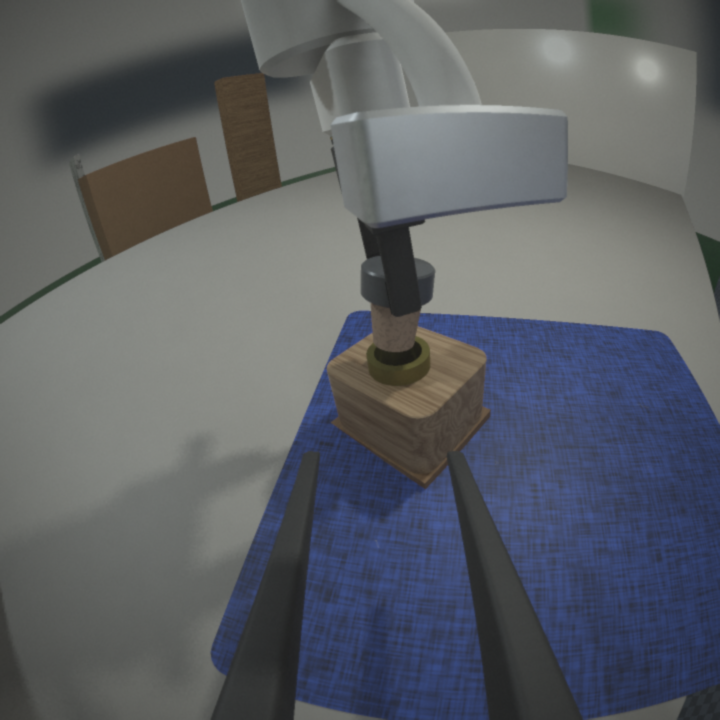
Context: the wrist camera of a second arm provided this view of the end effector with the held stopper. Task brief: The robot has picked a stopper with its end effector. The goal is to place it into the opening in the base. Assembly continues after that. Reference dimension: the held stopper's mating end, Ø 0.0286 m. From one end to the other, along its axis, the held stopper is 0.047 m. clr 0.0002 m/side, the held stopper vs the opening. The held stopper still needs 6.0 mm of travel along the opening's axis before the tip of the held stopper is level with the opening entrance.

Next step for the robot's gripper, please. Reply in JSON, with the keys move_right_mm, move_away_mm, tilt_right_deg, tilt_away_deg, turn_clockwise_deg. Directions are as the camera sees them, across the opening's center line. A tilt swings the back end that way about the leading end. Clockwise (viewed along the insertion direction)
{"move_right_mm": 1.9, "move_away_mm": -2.0, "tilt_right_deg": -9, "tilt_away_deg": -3, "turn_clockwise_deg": 0}
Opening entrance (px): (397, 351)
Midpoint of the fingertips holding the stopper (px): (394, 294)
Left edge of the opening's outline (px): (373, 353)
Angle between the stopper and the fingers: 13 deg
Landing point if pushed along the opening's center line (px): (394, 349)
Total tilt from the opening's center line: 9 deg
